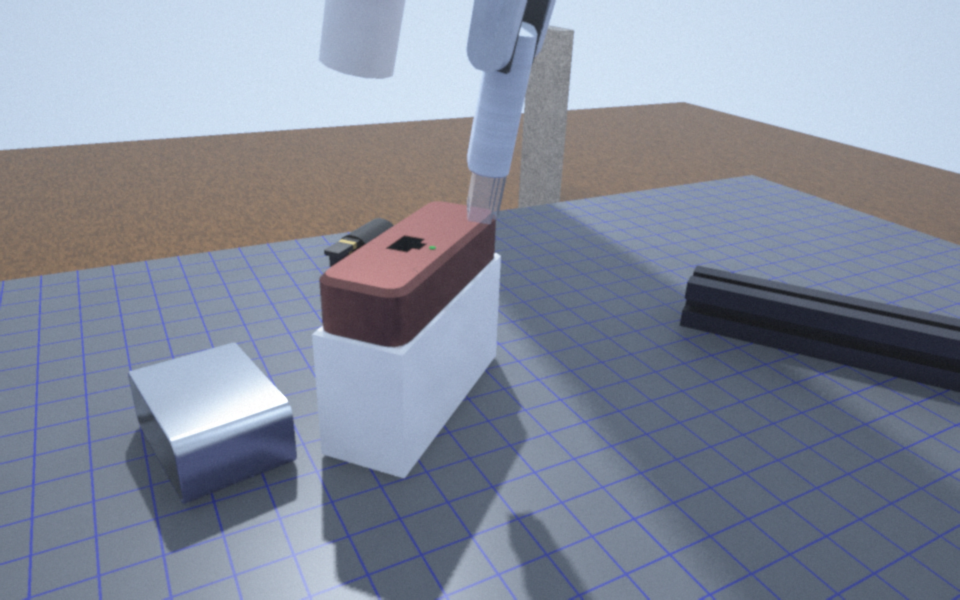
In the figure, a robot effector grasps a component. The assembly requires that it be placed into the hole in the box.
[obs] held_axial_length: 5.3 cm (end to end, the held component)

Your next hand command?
Tilt the component's rear end 8° left and 9° away from the camera, pivoting on its leading end. Twist it 25° clockwise, as seen from its rear end. Move the component 21.0 mm left and 0.9 mm toward the camera. Then push it straight in.
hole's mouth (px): (405,243)
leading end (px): (478,213)
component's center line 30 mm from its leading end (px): (497,114)
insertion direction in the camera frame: [-0.04, 0.90, 0.44]
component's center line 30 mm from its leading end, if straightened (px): (482,108)
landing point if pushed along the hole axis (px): (477,243)
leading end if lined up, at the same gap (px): (405,213)
